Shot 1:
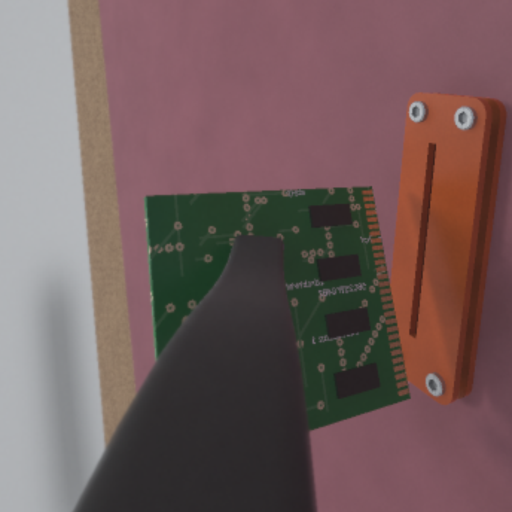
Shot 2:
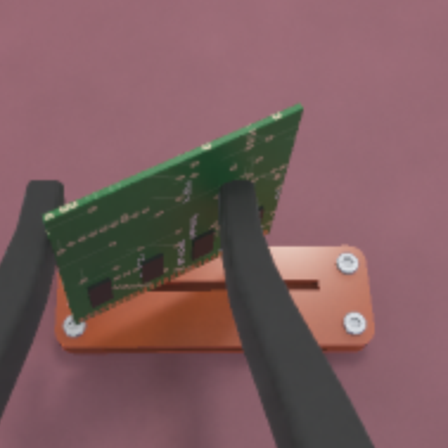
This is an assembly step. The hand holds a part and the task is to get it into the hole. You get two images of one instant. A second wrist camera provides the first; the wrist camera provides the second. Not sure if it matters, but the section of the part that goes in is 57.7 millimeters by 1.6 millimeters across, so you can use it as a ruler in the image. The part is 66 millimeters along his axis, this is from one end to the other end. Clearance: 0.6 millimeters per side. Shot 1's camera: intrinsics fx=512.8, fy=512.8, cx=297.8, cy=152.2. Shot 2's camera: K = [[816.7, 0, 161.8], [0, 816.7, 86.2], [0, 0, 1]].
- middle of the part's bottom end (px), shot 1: [389, 287]
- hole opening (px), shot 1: [422, 243]
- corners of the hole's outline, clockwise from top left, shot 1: [428, 142], [436, 144], [416, 339], [409, 334]
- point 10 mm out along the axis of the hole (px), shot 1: [397, 247]
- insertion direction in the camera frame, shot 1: [0.84, -0.04, 0.55]
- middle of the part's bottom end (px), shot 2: [174, 275]
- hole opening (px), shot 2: [213, 285]
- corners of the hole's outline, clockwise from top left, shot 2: [108, 281], [318, 279], [319, 290], [108, 291]
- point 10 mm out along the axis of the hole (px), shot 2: [214, 275]
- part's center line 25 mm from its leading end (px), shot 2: [175, 239]
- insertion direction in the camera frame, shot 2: [0.03, 0.50, 0.87]
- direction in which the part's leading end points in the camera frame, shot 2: [0.00, 0.55, 0.84]
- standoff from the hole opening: 12.7 mm
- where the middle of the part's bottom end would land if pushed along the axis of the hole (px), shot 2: [174, 289]
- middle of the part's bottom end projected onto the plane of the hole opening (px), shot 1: [420, 279]

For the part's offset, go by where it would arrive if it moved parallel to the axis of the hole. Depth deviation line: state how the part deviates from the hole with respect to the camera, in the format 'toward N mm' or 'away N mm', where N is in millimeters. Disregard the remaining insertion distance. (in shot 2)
toward 1.4 mm

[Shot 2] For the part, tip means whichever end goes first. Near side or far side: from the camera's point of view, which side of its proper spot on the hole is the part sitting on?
Near side

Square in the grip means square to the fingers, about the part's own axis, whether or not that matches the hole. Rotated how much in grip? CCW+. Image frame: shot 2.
+26°

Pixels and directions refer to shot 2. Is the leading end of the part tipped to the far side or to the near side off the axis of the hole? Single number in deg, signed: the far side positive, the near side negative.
-3

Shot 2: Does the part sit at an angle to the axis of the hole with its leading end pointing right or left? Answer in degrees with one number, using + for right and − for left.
-1

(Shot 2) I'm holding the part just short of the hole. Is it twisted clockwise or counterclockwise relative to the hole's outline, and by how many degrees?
Counterclockwise, 26 degrees.

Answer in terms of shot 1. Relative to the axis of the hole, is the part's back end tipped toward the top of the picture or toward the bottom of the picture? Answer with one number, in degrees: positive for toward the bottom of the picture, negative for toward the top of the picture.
-3

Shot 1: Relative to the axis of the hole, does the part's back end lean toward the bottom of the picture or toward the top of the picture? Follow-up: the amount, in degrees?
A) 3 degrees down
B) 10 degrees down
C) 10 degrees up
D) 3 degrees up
D

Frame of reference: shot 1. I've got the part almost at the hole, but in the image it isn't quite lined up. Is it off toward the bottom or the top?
bottom

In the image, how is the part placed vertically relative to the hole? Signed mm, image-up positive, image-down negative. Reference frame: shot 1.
-10.0 mm
